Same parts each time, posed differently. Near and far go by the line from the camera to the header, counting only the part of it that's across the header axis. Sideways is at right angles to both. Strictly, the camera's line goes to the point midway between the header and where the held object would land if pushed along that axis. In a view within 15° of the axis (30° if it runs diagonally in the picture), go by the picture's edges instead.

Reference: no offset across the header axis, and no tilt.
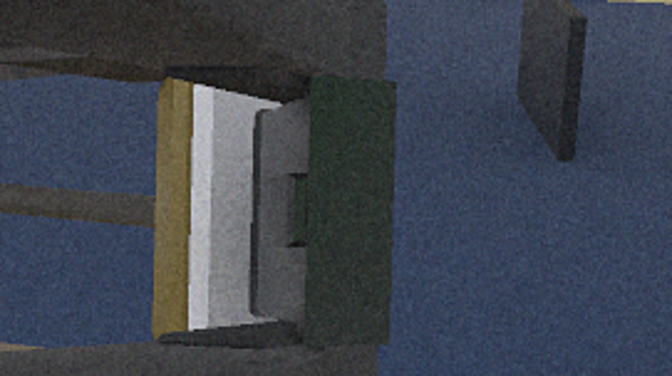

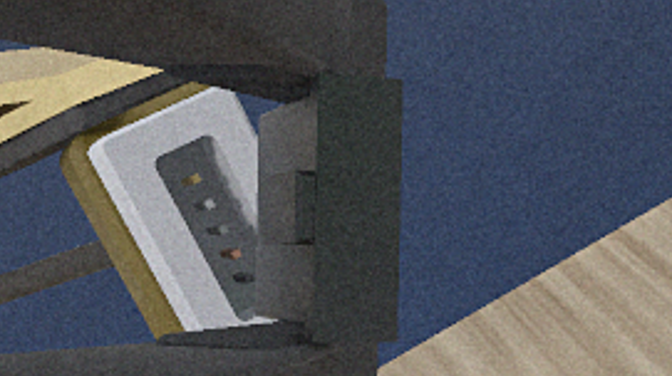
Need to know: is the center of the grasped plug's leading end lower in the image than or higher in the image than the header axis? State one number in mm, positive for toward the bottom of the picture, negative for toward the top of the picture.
-1
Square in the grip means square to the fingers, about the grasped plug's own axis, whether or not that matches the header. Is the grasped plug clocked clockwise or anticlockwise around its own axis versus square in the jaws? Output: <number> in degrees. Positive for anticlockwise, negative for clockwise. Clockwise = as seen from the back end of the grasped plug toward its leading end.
0.0
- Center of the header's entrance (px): [226, 228]
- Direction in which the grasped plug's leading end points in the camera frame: [-0.44, -0.01, 0.90]
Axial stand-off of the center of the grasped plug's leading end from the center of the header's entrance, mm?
Hard to tell when looking along the axis: about 15 to 28 mm. A side view would help.

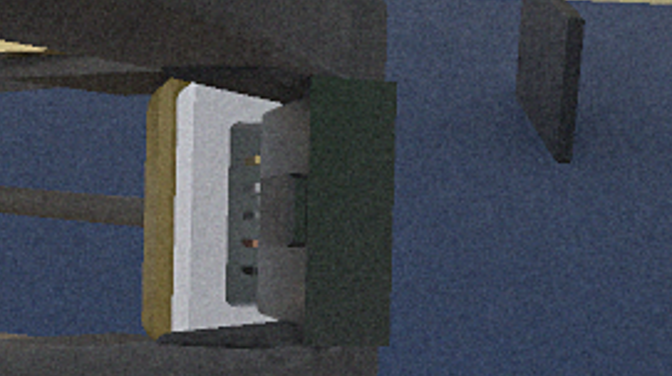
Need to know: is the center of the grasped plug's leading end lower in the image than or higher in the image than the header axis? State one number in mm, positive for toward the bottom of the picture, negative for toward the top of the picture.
0
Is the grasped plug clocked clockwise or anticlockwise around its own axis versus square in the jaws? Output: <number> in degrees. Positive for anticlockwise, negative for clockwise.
0.0
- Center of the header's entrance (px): [261, 215]
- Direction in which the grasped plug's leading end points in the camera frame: [-0.41, -0.03, 0.91]
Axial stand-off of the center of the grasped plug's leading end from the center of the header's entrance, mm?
Hard to tell when looking along the axis: about 14 to 27 mm. A side view would help.

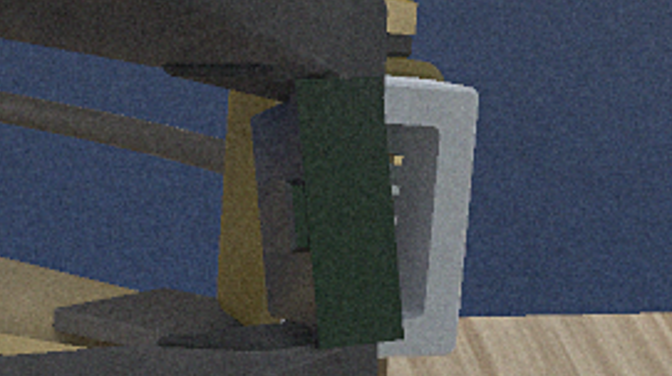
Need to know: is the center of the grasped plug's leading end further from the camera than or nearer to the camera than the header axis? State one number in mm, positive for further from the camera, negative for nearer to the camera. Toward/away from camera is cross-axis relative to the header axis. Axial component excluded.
-10
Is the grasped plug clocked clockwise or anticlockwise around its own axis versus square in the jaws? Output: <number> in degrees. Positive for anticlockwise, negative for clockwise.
6.7
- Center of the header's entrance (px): [400, 223]
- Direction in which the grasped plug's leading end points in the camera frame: [-0.41, -0.03, 0.91]
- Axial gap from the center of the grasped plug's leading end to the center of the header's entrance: 2 mm

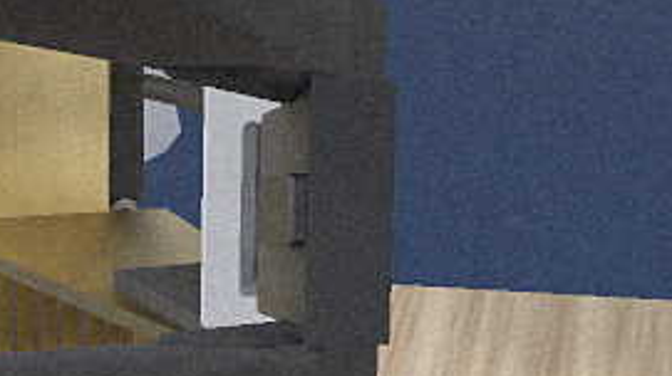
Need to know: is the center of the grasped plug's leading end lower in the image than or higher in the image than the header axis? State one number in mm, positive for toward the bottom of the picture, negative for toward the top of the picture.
-3
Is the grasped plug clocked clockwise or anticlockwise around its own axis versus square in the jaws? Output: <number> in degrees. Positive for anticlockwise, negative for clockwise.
0.0
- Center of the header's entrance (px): [272, 212]
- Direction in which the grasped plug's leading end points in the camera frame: [-0.41, -0.03, 0.91]
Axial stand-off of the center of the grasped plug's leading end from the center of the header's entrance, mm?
Hard to tell when looking along the axis: about 17 to 30 mm. A side view would help.

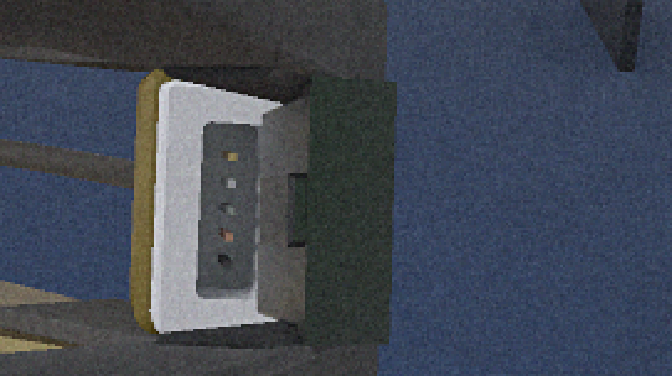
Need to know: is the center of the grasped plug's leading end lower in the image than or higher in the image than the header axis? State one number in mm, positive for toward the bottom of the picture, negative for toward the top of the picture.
-1
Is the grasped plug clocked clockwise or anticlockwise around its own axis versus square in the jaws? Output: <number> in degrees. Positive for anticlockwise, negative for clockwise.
0.0
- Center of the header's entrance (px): [231, 211]
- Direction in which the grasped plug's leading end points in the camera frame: [-0.41, -0.03, 0.91]
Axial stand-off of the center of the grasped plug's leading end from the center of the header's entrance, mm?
Hard to tell when looking along the axis: about 20 to 34 mm. A side view would help.

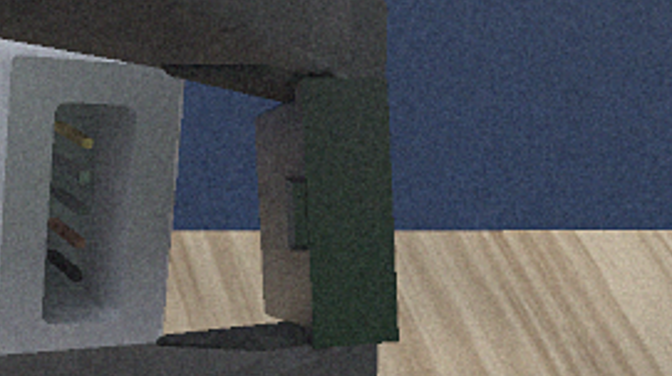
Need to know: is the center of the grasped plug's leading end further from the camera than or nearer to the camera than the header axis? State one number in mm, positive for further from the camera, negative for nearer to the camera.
12
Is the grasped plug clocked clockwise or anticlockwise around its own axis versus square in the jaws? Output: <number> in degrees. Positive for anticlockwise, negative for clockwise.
4.2
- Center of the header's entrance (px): [89, 215]
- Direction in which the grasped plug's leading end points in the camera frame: [-0.41, -0.03, 0.91]
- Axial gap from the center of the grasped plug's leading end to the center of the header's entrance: 3 mm

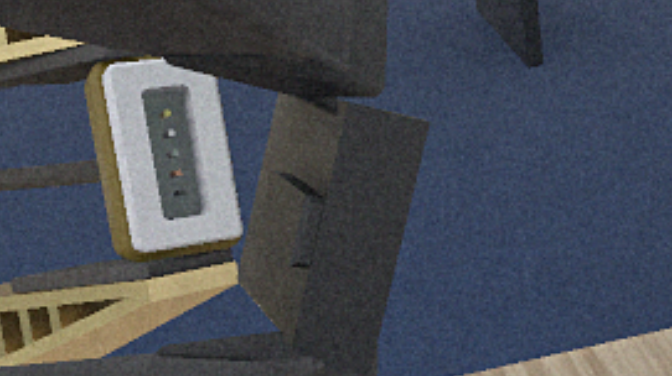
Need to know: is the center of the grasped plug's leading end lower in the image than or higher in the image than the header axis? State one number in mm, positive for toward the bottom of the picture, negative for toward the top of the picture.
6
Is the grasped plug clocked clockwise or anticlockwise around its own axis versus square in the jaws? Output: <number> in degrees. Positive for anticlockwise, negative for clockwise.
-8.7
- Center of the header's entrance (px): [176, 152]
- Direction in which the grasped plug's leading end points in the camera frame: [-0.43, -0.22, 0.87]
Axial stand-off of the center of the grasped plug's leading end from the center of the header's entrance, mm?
Hard to tell when looking along the axis: about 66 to 84 mm. A side view would help.
